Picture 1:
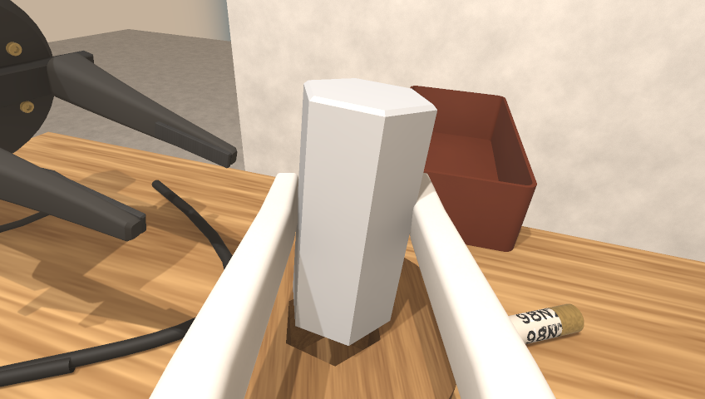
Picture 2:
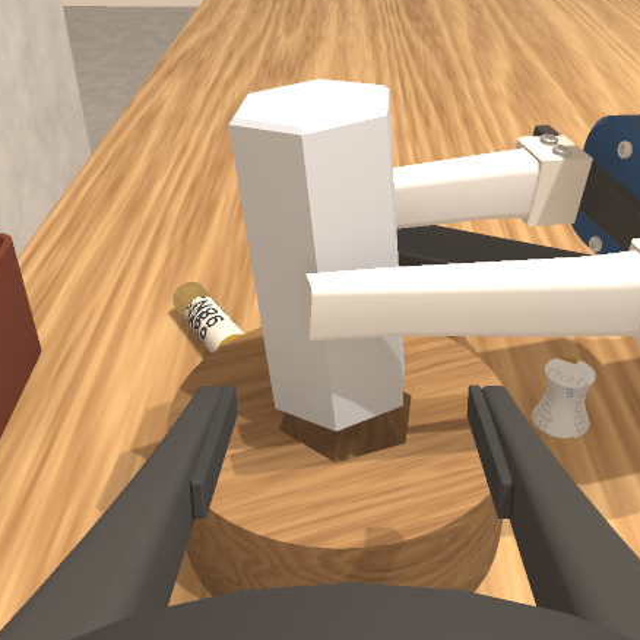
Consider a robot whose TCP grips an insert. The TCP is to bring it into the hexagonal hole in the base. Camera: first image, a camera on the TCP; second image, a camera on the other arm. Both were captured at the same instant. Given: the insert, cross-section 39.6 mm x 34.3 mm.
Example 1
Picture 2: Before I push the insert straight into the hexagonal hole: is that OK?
No. Tilt the insert's top 4.8 degrees to the right and 2.2 degrees toward the viewer, pivoting on its tip. Roll it 5.0 degrees clockwise, as seen from its top. Shift the insert 1.4 mm to the right and 2.0 mm toward the viewer. Then slide it straight in.
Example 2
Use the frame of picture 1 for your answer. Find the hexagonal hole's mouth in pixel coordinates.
[332, 319]
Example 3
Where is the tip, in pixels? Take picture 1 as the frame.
[339, 305]
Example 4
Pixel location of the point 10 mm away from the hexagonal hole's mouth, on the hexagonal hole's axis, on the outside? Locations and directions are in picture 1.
[333, 301]
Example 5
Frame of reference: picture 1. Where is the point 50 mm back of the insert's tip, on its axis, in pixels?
[355, 188]
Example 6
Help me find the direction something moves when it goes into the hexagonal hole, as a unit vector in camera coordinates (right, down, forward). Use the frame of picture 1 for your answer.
[-0.06, 0.84, 0.53]
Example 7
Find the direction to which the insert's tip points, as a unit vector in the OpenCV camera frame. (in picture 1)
[-0.12, 0.87, 0.47]
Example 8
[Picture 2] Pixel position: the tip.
[341, 387]
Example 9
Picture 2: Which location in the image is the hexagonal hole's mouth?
[347, 412]
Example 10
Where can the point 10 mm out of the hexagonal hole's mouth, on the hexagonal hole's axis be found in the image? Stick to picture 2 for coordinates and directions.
[347, 384]
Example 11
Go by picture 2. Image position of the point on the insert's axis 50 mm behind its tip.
[324, 224]
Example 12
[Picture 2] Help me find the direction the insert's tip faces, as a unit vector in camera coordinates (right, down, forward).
[0.08, 0.85, 0.51]
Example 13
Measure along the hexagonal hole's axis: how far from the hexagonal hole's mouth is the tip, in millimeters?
7.1 mm
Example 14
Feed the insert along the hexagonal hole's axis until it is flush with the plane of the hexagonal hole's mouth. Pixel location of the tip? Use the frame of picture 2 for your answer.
[341, 407]
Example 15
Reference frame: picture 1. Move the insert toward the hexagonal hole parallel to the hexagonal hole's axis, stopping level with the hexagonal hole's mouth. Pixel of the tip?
[338, 318]
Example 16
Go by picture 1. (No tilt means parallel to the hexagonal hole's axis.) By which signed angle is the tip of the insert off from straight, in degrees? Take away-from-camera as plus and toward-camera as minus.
-4.0°
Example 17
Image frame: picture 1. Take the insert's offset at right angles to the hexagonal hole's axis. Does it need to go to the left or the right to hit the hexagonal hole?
left
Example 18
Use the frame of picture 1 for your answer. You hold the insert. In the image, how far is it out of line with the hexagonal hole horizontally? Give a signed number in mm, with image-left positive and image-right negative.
-2.4 mm
